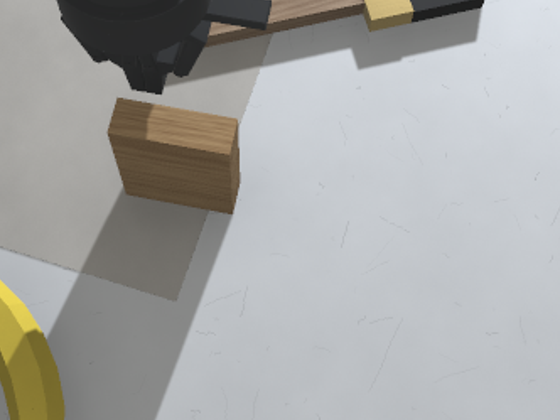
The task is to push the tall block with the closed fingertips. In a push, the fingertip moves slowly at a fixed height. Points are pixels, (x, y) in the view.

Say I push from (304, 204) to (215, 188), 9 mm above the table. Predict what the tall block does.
It slides along with almost no turn.
